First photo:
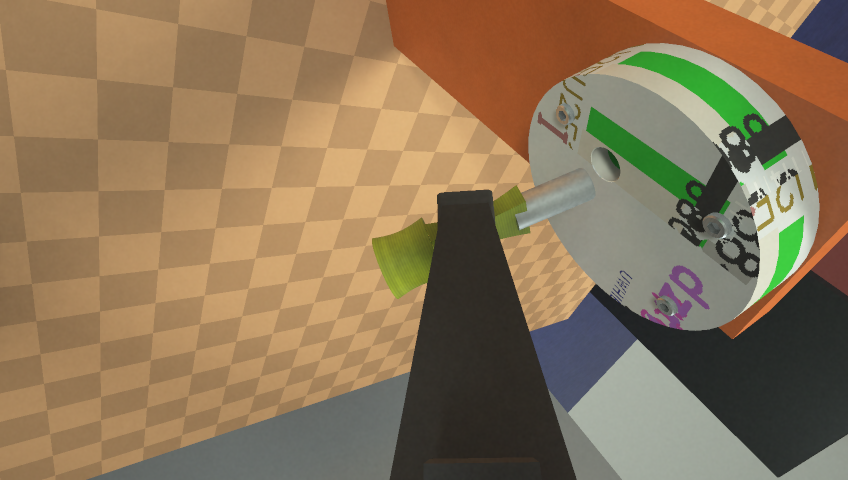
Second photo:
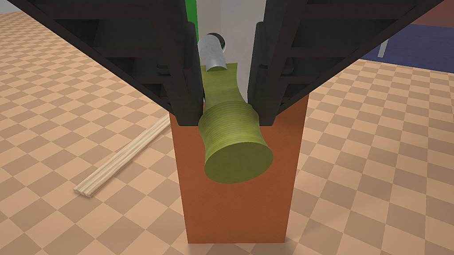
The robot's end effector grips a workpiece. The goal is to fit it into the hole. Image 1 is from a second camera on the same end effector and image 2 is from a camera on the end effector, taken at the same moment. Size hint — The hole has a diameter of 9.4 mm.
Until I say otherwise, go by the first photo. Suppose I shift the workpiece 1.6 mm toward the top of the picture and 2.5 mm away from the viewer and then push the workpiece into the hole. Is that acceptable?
Not yet. Swing the workpiece's tail end 8 deg toward the bottom of the picture and 16 deg toward the viewer, pivoting on its tip. Then make that move, and guide it straight in.
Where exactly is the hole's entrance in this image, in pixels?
(605, 164)
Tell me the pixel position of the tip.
(587, 182)
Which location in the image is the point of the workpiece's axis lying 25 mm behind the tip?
(491, 223)
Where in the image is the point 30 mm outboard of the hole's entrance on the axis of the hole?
(509, 221)
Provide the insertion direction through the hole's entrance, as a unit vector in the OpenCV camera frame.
[0.84, -0.48, 0.24]
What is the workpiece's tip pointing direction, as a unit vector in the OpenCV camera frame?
[0.92, -0.39, -0.05]
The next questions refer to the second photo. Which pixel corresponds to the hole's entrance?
(213, 45)
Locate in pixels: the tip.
(208, 44)
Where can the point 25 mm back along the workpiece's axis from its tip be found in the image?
(219, 88)
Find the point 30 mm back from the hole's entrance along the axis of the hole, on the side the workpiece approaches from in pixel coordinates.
(209, 73)
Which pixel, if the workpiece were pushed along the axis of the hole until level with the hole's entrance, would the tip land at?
(209, 38)
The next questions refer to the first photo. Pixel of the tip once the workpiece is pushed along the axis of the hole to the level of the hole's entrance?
(614, 167)
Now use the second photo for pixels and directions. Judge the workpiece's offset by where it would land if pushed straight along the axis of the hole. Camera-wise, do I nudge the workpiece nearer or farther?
farther
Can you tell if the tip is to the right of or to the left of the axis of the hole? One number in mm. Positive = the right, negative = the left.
-1.8
